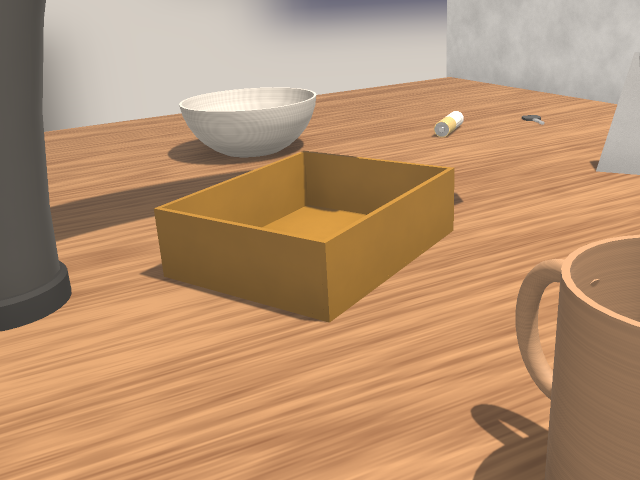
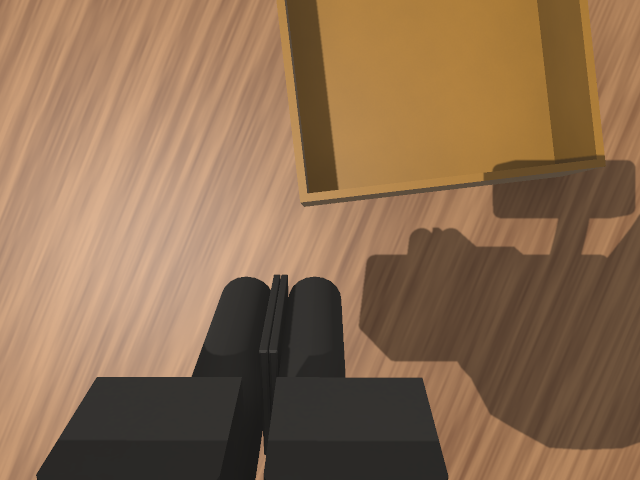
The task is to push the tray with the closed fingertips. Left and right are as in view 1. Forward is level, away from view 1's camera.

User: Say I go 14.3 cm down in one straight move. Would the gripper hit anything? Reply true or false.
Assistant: false
